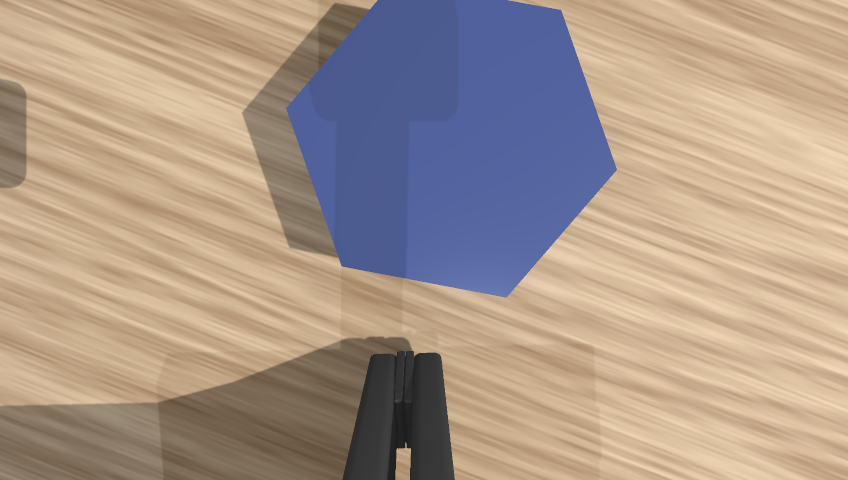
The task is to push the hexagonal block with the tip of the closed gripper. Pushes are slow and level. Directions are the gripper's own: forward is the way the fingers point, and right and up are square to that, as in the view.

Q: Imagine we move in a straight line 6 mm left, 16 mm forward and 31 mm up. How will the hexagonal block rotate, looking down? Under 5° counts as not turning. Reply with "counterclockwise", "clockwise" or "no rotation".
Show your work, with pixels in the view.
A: The push goes from [406, 373] to [378, 224].
In the view, it goes mostly up.
The center of mass is at [449, 147].
The push's line passes left of the center of mass.
Pushing up, left of the center of mass, turns it clockwise.
Answer: clockwise
